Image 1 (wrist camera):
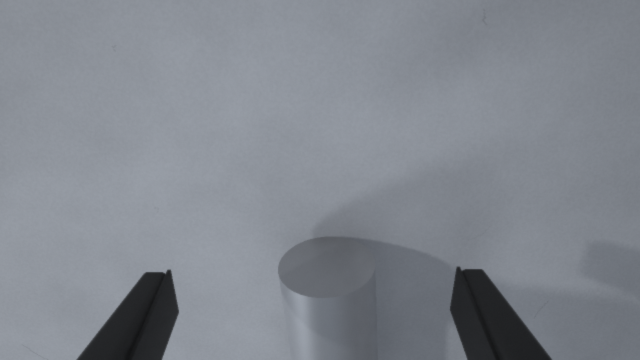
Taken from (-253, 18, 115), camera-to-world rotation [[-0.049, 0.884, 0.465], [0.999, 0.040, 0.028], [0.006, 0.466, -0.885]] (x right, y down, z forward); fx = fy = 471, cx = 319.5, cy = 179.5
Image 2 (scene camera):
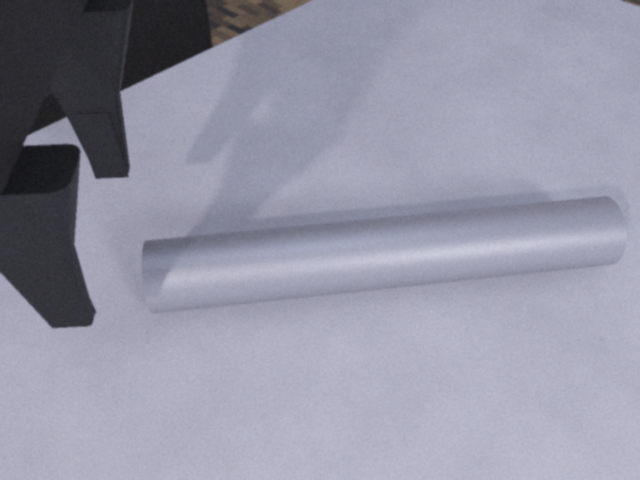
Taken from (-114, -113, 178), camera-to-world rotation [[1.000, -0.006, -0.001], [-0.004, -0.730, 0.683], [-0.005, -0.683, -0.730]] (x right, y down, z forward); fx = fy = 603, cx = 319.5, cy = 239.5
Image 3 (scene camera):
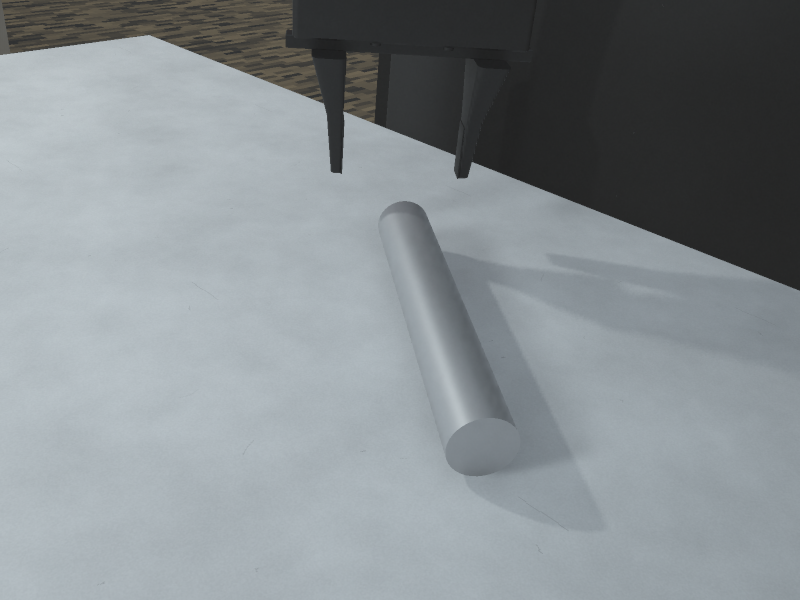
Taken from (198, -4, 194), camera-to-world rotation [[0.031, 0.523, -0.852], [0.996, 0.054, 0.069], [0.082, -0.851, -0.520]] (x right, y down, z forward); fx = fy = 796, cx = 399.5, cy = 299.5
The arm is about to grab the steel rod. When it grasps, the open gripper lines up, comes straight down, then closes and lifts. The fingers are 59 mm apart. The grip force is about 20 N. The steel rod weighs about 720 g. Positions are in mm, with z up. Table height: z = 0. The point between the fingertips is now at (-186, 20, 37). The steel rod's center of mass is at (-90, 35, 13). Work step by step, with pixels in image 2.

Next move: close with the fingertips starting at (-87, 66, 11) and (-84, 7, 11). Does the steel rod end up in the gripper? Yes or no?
Open fingertips: (384, 198) and (407, 317)
Their height above the table: 11 mm
Way in: clear.
The fingers overlap it by 15 mm from their tips.
Width at the pads: 27 mm
Once gripped, the pads press on it head-on.
Weight: about 720 g
Center of mass: (385, 252), 4 mm horizontally from the middle of where it's gripped
The pads can hold that.
Answer: Yes
